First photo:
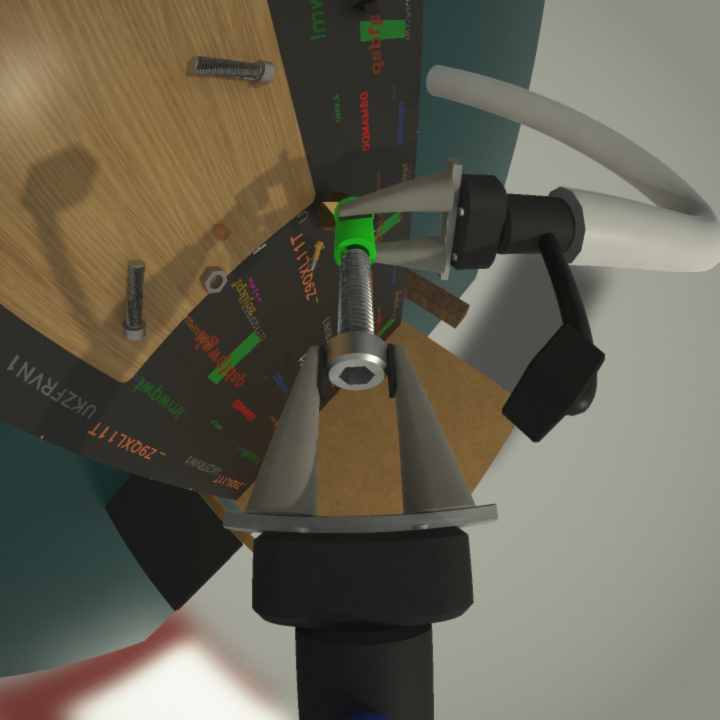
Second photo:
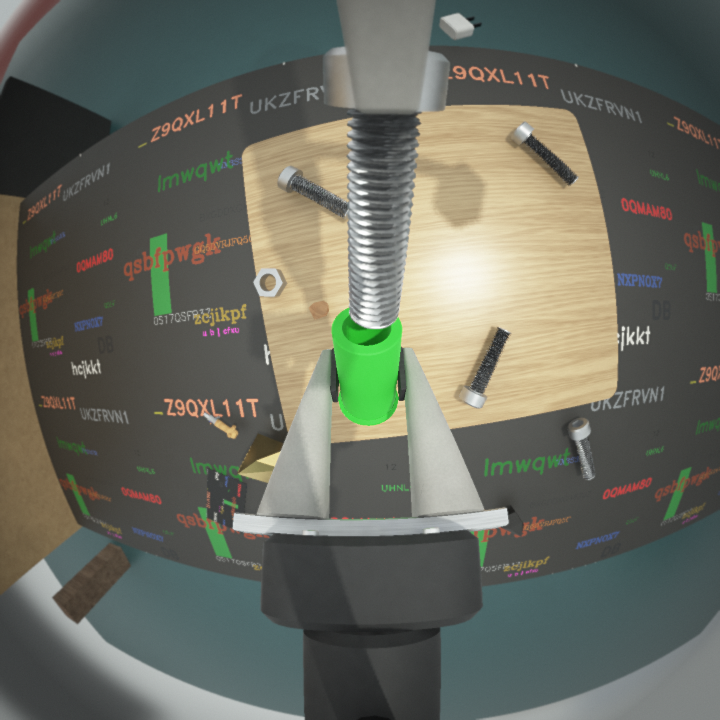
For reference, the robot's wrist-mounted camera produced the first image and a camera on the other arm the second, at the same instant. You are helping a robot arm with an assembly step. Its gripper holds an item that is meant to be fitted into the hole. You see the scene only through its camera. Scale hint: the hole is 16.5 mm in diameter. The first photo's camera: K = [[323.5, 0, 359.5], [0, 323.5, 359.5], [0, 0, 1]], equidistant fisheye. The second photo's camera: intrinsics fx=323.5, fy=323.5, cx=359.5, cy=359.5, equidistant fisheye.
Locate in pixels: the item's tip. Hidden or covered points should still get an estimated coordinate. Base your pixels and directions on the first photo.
[355, 260]
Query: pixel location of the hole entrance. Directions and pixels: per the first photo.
[355, 255]
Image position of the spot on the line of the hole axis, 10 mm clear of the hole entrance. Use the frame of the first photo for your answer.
[355, 267]
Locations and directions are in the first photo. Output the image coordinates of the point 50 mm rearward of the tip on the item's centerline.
[356, 329]
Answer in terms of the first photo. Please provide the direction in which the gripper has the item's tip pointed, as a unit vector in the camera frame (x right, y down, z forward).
[-0.02, -0.81, 0.59]
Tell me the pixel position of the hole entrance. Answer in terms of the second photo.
[366, 326]
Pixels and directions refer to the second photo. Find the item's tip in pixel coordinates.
[374, 312]
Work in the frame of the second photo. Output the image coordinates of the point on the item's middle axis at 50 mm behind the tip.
[382, 153]
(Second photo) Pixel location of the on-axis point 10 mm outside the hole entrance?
[366, 304]
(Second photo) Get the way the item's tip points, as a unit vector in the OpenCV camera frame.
[-0.01, 0.61, 0.79]
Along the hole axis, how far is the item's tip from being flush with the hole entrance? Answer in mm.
6.9 mm
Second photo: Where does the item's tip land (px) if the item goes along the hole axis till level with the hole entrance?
[374, 327]
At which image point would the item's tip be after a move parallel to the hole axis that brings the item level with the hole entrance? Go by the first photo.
[355, 252]
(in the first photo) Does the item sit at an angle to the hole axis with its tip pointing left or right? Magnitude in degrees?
0°
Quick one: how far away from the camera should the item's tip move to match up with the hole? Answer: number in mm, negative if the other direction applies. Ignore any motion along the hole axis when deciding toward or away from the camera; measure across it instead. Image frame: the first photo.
2.4
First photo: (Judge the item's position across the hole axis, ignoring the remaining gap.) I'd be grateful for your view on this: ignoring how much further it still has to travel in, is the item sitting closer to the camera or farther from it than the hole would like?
closer
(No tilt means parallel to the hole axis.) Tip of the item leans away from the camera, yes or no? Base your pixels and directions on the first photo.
Yes
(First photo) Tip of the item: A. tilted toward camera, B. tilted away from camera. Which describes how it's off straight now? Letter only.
B
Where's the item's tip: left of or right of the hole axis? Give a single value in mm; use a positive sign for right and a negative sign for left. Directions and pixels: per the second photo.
2.4
